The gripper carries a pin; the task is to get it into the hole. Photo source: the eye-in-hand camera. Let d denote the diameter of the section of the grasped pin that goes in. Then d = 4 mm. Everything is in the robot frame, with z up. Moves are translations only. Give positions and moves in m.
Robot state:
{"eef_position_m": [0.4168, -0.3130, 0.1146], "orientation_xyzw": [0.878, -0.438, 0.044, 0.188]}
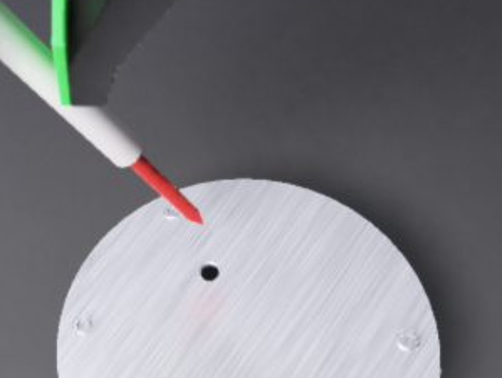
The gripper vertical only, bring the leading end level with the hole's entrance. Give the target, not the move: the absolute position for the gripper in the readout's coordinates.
[0.4168, -0.3130, 0.0939]
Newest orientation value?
[0.878, -0.438, 0.044, 0.188]
